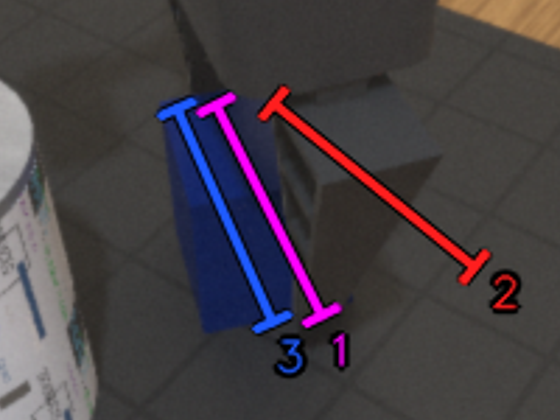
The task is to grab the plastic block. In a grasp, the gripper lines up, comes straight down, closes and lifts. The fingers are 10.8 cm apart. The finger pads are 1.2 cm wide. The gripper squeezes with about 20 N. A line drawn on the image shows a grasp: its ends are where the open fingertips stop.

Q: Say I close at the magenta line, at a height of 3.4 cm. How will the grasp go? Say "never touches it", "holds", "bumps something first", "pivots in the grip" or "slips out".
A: holds
